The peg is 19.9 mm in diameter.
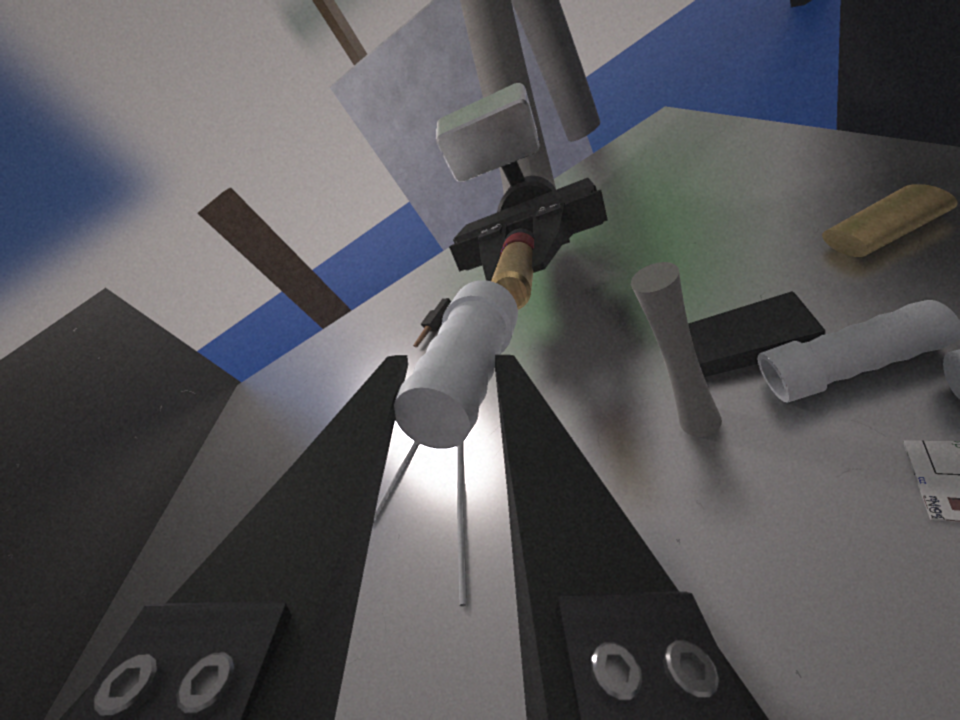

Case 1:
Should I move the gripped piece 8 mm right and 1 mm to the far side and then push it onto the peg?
No. Swing the gripped piece's back end 4° right and 2° to the near side, pivoting on its leading end. Then make that move, and guide it straight on.
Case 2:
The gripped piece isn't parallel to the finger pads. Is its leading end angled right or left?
right
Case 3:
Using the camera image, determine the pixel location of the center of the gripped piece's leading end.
(485, 311)
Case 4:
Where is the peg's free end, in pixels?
(509, 293)
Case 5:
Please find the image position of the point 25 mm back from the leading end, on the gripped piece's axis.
(470, 342)
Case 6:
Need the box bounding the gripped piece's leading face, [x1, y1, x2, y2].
[453, 280, 517, 340]
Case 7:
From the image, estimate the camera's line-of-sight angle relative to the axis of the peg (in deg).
22°
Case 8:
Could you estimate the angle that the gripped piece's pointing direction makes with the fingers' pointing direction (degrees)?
14°
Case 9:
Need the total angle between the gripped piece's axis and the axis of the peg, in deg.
4°
